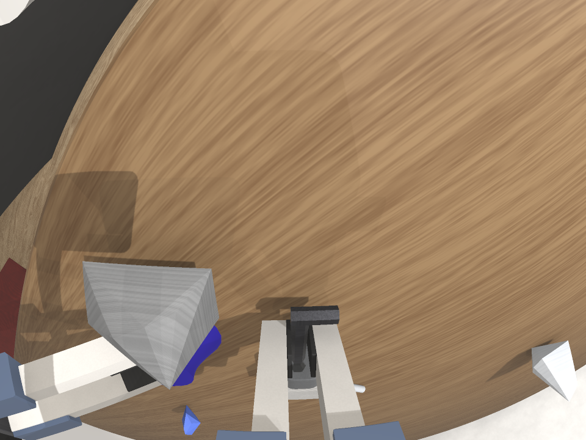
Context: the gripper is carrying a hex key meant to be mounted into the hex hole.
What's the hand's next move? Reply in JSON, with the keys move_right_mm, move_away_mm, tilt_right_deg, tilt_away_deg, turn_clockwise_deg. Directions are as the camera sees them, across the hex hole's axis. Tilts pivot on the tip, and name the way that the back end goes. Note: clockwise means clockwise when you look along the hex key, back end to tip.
{"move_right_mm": 0.1, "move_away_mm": -0.1, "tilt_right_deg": 0, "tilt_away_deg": 0, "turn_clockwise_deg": 0}
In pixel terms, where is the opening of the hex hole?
[297, 365]
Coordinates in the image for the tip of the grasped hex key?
[297, 358]
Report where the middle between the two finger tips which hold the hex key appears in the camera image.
[298, 330]
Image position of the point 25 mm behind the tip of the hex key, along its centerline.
[298, 340]
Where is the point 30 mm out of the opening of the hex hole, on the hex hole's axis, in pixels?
[298, 346]
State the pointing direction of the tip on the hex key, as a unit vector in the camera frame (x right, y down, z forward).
[-0.01, 0.75, 0.66]
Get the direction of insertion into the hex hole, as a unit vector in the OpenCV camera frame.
[-0.01, 0.75, 0.66]
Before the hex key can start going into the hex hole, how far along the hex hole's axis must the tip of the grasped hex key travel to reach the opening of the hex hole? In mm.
12.0 mm
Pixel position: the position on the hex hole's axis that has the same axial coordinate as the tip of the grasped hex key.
[297, 358]
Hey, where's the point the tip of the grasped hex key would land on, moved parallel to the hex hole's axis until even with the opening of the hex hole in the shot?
[297, 365]
